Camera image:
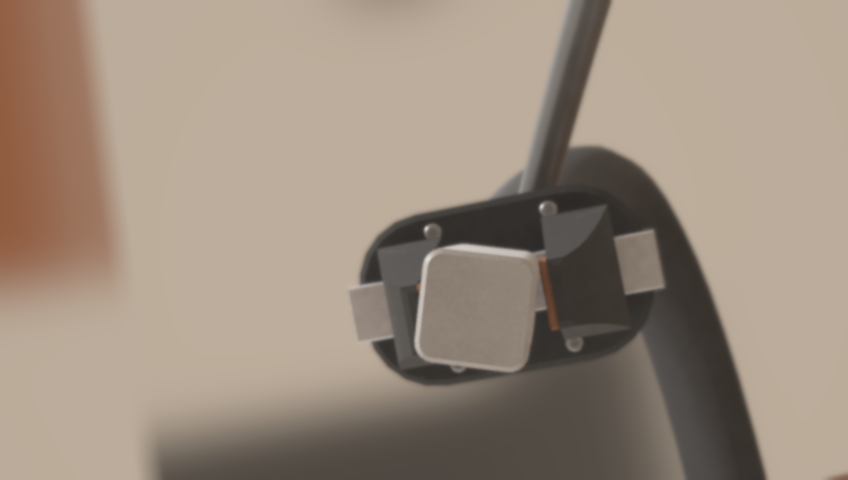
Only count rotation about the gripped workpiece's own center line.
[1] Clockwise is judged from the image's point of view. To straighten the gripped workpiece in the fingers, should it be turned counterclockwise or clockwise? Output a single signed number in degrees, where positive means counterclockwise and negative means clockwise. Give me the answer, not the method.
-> 18

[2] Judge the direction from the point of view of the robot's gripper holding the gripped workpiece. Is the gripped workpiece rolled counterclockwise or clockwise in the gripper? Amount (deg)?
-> Counterclockwise, 18°
